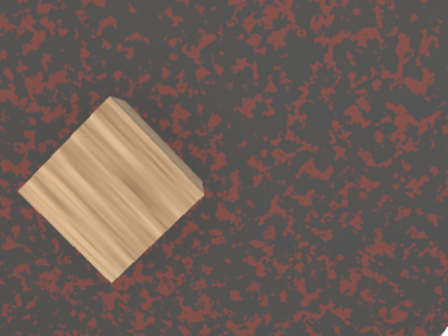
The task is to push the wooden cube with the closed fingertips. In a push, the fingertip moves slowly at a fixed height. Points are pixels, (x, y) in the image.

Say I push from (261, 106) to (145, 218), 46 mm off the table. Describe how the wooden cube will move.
It slides, and turns clockwise by about 40° (seen from above).
